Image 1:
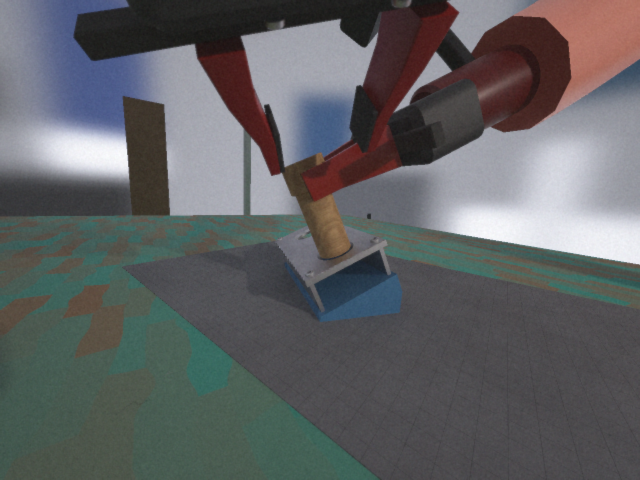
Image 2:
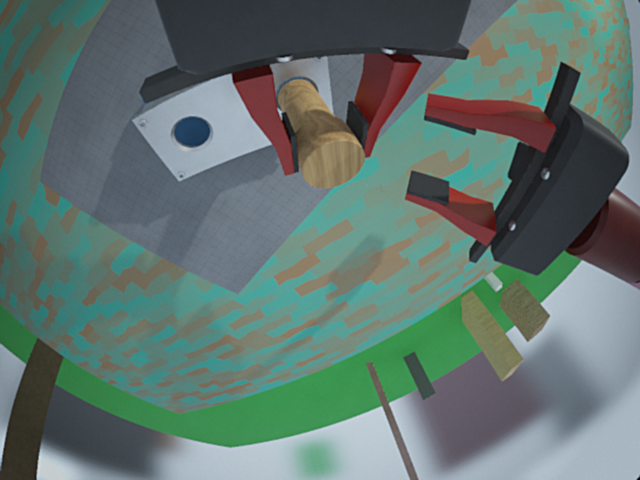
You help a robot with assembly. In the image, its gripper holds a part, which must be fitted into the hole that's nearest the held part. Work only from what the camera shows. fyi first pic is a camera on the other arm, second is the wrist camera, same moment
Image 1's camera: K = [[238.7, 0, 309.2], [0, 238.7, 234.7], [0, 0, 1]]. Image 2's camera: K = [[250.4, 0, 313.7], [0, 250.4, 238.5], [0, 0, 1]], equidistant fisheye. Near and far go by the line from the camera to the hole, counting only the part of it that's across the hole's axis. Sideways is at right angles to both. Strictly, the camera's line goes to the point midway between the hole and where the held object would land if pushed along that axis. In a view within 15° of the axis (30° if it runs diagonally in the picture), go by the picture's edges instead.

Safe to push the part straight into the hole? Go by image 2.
Yes. It's lined up and straight, so push it straight in.
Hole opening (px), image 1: (335, 250)
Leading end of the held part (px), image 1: (335, 250)
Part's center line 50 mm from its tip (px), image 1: (310, 186)
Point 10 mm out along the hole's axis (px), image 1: (330, 238)
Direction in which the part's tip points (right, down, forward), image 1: [0.36, 0.89, 0.29]
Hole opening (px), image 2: (296, 96)
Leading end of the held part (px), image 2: (296, 96)
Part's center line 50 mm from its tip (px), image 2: (321, 141)
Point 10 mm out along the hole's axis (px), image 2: (301, 103)
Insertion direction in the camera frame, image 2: [-0.29, -0.83, 0.47]
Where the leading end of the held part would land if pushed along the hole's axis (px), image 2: (296, 96)
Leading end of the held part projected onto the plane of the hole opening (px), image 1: (335, 250)
